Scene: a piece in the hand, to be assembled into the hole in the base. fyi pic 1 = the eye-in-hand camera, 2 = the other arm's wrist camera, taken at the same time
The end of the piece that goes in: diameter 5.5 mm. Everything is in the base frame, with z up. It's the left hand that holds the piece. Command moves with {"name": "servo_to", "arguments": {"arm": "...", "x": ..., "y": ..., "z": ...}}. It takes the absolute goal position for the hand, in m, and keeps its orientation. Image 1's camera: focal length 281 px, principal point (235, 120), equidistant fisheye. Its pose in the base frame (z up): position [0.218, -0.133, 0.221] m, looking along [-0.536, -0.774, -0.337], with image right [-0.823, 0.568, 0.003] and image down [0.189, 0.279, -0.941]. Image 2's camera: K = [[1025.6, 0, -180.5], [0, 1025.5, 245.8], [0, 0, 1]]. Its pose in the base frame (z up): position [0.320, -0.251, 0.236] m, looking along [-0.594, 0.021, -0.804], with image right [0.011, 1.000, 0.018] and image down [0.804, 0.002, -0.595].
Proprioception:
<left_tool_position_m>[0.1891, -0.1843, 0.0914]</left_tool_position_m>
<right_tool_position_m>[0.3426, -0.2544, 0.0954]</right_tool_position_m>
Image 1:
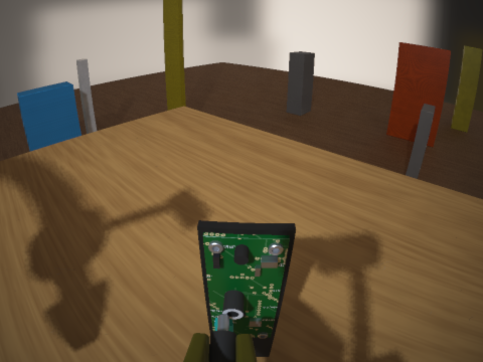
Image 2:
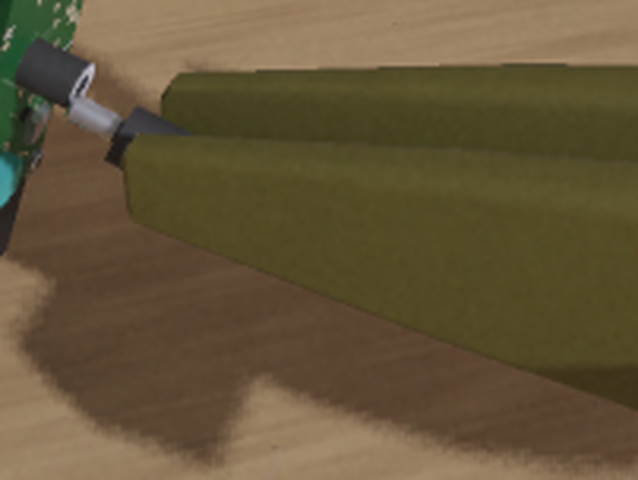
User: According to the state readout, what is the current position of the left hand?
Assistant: [0.1891, -0.1843, 0.0914]
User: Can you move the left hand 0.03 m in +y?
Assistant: {"name": "servo_to", "arguments": {"arm": "left", "x": 0.1891, "y": -0.1543, "z": 0.0914}}
